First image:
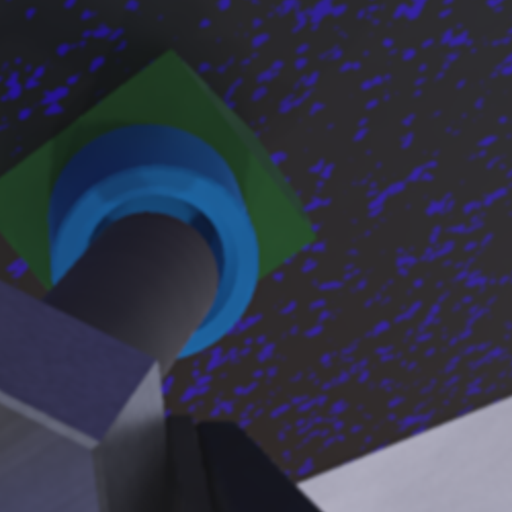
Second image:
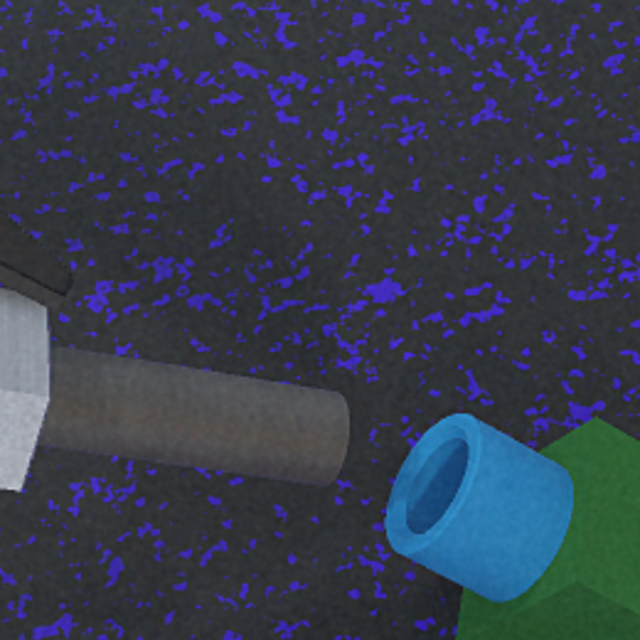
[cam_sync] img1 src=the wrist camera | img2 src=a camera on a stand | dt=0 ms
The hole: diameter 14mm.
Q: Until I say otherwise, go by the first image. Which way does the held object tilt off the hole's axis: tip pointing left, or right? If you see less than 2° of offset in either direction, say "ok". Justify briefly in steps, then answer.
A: Tip at (152, 275)
30 mm back along its center line: (61, 390)
If it were straight, that would be at (176, 393)
The difference has a component of 111.9 px left
At about 12.48 px/mm, that's 111.9 / 12.48 = 9.0 mm
Its tail end leans asin(9.0 / 30) = 17° that way, so its tip points right
Answer: Right
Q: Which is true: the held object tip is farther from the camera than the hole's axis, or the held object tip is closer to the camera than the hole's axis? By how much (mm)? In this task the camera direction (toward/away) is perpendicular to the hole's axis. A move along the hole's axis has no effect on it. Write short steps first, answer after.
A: The first image: tip at (152, 275), hole at (155, 265)
The second image: tip at (329, 439), hole at (430, 482)
Let g be the gap along the axis, d the offset away from the first image's camera, and s the offset to the right in the first image
s ≈ -0.4 mm
In the first image it looks 0.8 mm out along the axis: 0.32 g + 0.95 d = 0.8
In the second image it looks 14.2 mm out along the axis: 0.89 g - 0.44 d + 0.09 s = 14.2
Solving: g = 14.1 mm, d = -3.9 mm
Answer: 3.9 mm closer
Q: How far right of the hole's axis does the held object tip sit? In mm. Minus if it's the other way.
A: -0.4
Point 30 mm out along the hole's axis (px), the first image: (177, 373)
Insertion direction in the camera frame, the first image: [0.05, -0.37, 0.93]
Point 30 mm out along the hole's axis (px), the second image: (241, 381)
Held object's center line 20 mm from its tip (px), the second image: (185, 416)
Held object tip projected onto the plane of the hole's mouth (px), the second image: (415, 484)
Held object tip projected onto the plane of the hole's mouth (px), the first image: (143, 230)
